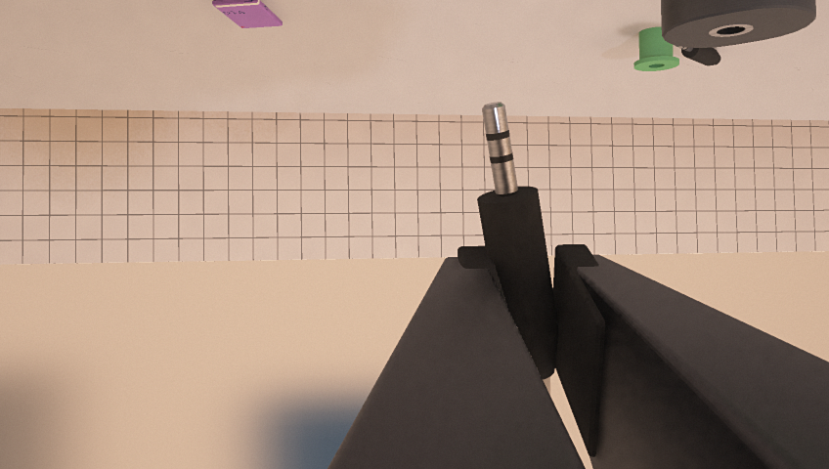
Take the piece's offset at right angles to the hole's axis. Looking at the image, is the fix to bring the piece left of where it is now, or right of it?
The fix is to bring it right.

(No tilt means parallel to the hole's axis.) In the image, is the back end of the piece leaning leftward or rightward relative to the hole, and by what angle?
Rightward, 5°

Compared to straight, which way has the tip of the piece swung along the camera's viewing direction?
Toward the camera

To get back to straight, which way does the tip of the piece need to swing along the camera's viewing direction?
Away from the camera

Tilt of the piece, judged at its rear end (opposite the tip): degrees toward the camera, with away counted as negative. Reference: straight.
-19°
